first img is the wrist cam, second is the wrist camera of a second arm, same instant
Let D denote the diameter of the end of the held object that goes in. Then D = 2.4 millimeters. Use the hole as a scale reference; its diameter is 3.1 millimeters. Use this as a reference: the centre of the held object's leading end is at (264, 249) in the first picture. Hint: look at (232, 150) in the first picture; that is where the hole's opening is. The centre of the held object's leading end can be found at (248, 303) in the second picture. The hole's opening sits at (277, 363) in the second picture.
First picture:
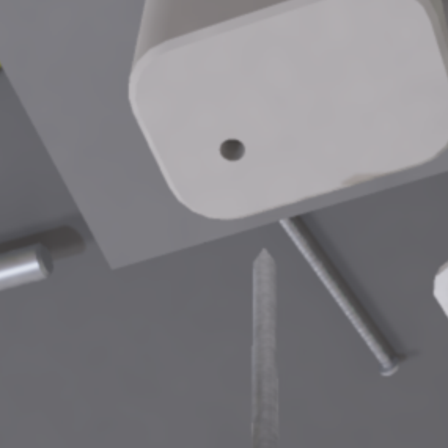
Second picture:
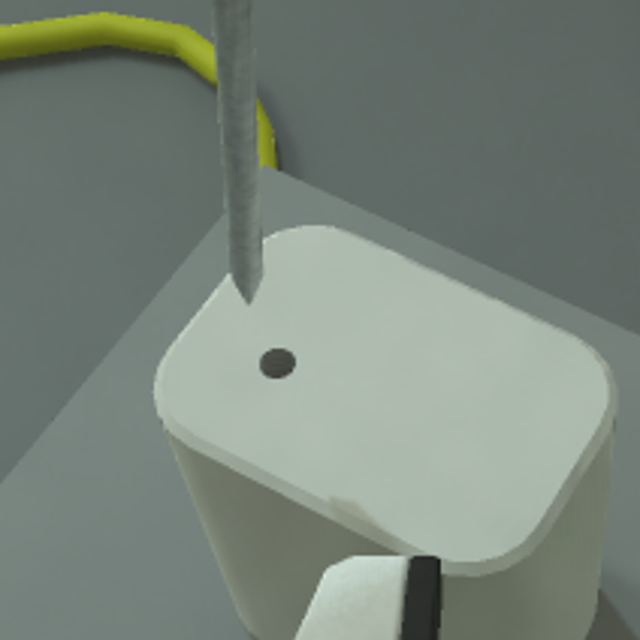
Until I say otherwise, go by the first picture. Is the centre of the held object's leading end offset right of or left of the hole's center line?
right
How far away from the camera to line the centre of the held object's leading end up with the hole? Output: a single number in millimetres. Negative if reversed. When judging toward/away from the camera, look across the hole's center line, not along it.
-3
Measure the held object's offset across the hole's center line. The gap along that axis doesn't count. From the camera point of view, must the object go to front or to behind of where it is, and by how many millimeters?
To front, 3 mm
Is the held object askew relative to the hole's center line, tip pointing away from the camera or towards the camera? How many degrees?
away, 7°
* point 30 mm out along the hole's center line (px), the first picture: (222, 304)
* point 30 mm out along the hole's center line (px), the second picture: (218, 131)
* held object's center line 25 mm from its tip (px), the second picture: (234, 51)
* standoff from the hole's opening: 16 mm
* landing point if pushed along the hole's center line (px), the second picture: (278, 413)
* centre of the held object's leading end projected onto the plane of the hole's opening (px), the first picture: (266, 171)
